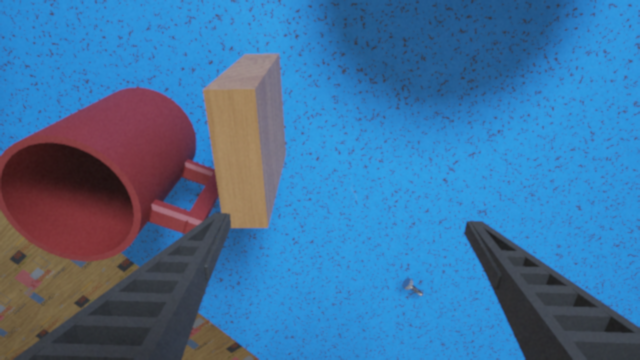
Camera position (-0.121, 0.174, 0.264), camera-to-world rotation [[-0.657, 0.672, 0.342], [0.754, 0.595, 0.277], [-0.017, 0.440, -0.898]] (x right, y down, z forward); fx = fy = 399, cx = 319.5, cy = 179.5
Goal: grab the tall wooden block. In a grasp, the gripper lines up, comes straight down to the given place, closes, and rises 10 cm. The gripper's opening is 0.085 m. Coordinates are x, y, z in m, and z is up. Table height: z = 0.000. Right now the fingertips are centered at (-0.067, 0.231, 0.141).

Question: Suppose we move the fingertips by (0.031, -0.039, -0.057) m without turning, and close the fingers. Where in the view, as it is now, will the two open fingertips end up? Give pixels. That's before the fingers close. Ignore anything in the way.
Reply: (153, 153) and (327, 158)

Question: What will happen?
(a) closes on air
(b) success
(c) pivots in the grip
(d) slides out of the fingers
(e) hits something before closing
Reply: b

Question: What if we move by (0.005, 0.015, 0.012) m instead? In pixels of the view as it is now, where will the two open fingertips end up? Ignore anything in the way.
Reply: (250, 272) and (493, 280)

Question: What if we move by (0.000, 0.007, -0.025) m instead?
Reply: (257, 197) and (457, 204)

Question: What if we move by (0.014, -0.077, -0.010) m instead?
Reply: (31, 102) and (277, 110)

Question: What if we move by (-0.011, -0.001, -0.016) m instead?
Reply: (255, 179) and (473, 186)

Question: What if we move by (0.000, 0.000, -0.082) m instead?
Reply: (263, 140) and (418, 144)

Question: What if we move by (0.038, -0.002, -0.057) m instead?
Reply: (208, 207) and (371, 212)

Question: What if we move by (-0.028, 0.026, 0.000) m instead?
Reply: (335, 210) and (573, 218)

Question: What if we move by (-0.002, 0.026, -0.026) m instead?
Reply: (294, 219) and (488, 226)
